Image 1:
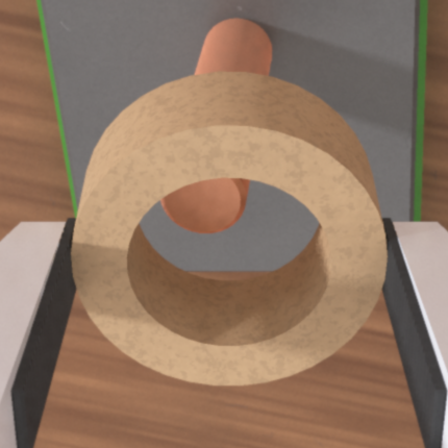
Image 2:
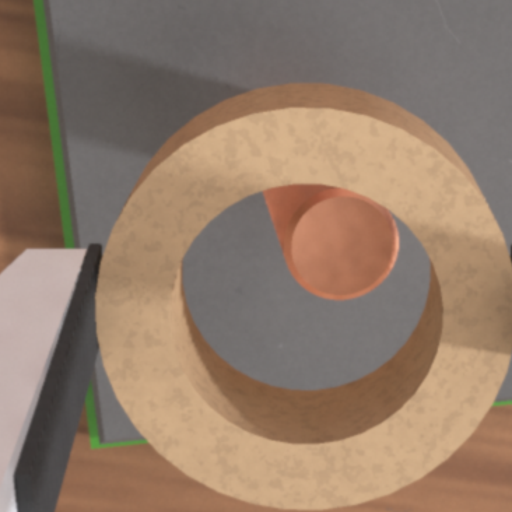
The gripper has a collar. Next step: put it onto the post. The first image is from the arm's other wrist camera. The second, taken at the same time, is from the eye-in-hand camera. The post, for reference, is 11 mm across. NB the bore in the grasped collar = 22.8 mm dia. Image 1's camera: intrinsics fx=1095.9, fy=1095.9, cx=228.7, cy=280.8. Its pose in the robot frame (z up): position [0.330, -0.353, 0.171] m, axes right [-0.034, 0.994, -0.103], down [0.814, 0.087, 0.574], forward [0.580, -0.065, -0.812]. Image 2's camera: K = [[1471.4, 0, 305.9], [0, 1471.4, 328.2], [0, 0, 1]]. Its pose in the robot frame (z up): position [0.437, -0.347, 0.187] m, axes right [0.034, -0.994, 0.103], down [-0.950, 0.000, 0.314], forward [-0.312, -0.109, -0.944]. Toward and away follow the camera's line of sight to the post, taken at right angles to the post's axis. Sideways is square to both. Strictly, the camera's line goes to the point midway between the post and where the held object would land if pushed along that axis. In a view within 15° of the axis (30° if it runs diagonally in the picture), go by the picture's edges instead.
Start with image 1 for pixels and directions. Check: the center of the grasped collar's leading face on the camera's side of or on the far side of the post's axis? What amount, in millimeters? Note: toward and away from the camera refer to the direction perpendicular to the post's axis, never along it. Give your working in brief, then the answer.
Image 1: leading end at (229,204), post at (202,199)
Image 2: leading end at (306,273), post at (342,246)
Let g be the gap along the axis, d the offset away from image 1's camera, and s the offset to the right in image 1
s ≈ 3.4 mm
In image 1 it looks -0.2 mm out along the axis: 0.53 g + 0.85 d - 0.02 s = -0.2
In image 2 it looks 0.8 mm out along the axis: 0.29 g - 0.77 d - 0.57 s = 0.8
Solving: g = 3.4 mm, d = -2.3 mm
Answer: Camera's side, 2.3 mm
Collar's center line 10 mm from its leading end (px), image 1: (229,250)
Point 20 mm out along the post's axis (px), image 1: (179,292)
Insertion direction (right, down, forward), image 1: [0.10, -0.57, 0.81]
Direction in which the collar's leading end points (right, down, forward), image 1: [0.00, -0.58, 0.81]
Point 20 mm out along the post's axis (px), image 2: (373,310)
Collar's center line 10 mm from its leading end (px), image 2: (306,306)
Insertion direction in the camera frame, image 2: [-0.10, -0.31, 0.94]
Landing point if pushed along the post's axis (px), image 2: (302,263)
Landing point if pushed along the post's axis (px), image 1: (232,190)
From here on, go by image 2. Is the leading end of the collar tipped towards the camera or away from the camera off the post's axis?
Away
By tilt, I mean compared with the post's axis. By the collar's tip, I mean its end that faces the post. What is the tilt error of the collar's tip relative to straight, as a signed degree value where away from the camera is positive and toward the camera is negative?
+3°
